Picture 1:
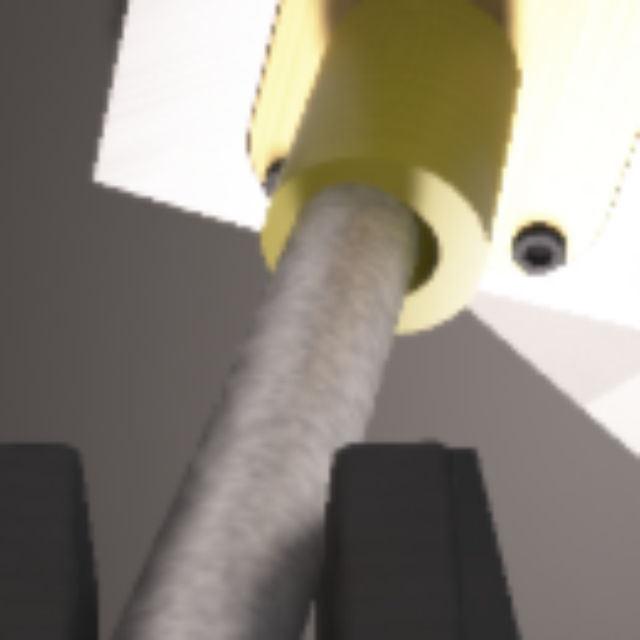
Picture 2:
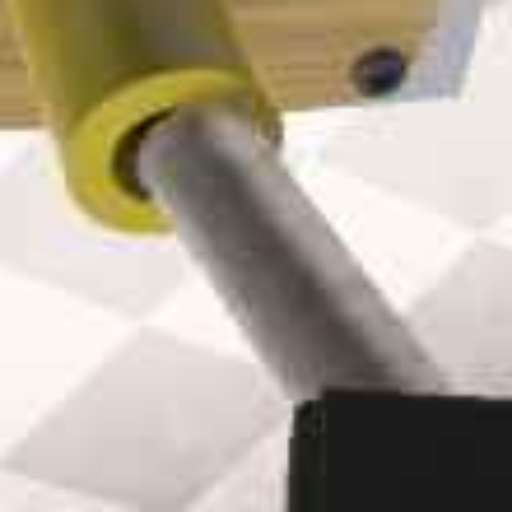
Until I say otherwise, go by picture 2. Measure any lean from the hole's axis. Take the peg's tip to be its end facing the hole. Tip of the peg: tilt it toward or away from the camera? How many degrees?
Away, 2°

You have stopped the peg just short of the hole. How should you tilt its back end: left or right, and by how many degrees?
Left, 9°

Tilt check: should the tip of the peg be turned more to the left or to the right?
right

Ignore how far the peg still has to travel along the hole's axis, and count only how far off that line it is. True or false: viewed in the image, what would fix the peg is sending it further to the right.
False

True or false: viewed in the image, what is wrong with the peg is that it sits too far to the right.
True

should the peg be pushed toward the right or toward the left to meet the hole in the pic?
toward the left

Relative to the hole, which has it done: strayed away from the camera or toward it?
toward
